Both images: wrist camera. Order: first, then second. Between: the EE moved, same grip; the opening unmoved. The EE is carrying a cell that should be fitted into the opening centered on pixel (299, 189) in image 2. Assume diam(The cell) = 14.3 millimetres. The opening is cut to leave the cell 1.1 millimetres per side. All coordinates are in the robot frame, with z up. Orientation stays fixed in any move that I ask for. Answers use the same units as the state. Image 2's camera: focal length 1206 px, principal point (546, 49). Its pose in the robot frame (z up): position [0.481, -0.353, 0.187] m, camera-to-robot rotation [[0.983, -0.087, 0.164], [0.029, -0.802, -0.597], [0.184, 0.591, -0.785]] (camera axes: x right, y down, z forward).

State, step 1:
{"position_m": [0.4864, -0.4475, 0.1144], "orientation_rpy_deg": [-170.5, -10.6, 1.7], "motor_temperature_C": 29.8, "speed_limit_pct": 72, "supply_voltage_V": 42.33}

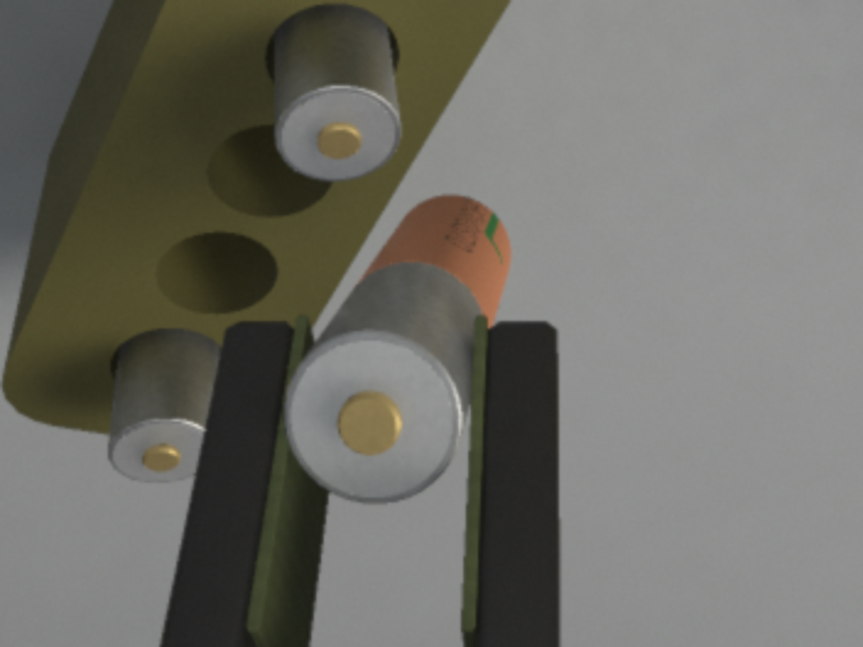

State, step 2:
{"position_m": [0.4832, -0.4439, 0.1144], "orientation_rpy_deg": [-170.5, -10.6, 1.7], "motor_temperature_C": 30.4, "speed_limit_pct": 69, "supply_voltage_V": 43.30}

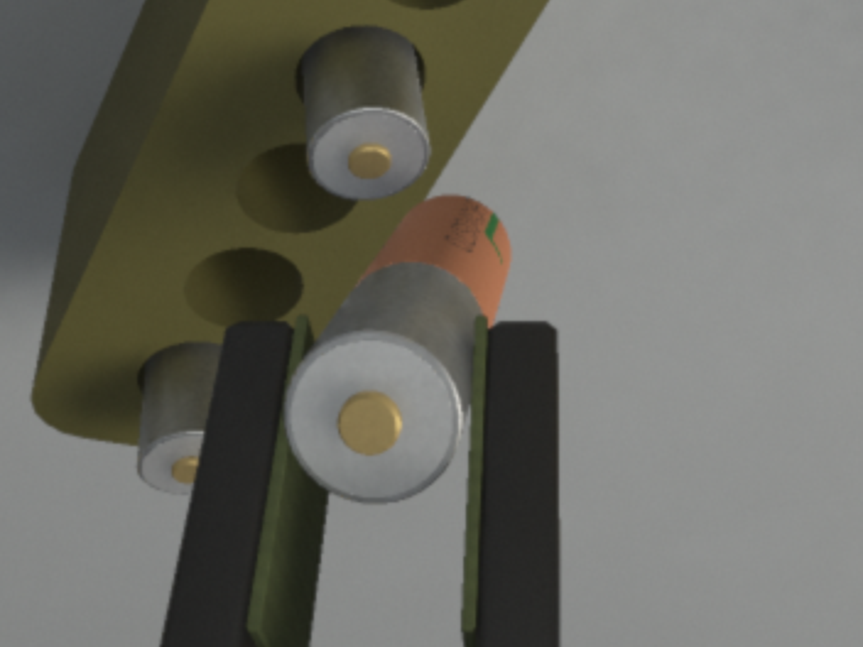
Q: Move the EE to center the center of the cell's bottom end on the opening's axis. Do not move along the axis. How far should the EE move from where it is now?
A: [-0.0182, -0.0063, 0.0000]
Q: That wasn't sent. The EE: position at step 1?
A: [0.4864, -0.4475, 0.1144]
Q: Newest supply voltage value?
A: 43.30 V
